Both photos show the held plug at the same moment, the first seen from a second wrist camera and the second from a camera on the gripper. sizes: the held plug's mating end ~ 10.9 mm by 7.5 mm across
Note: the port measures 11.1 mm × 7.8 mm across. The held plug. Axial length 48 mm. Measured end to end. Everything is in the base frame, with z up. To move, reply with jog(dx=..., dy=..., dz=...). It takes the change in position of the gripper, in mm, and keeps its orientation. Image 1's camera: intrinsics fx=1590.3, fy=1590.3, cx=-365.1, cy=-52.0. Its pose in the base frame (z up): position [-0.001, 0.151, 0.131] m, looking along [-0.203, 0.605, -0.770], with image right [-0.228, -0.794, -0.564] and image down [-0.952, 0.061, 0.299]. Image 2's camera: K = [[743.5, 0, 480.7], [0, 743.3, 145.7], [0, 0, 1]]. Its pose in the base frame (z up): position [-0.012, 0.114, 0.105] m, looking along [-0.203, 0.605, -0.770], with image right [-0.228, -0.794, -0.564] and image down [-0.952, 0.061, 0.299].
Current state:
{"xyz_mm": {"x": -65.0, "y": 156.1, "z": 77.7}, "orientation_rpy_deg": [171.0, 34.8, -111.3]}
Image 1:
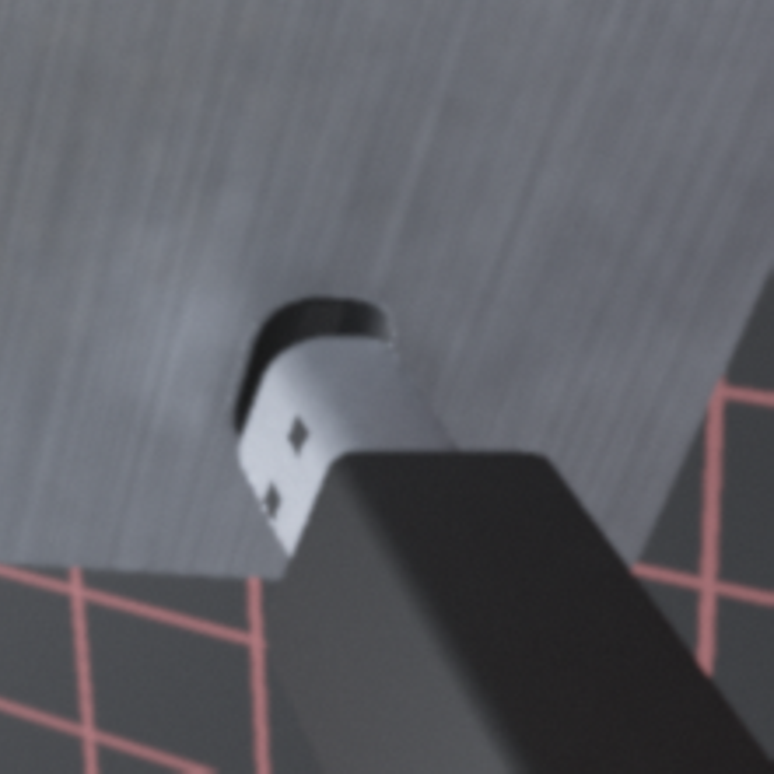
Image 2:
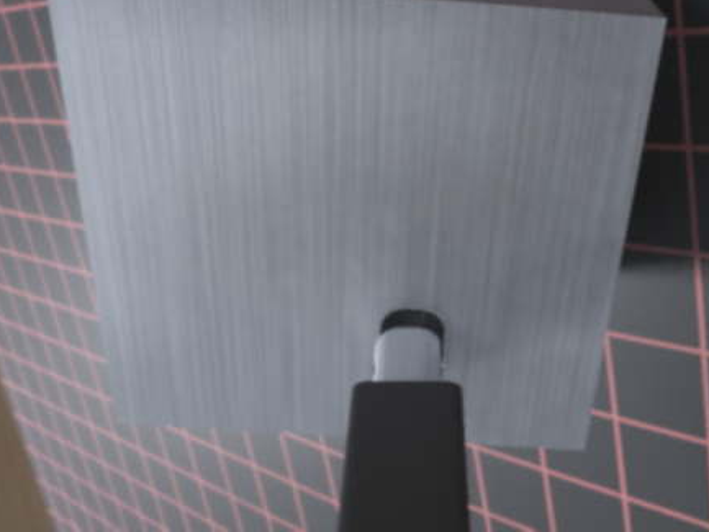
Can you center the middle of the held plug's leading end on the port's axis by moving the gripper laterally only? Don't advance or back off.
jog(dx=0.5, dy=-0.5, dz=-0.2)
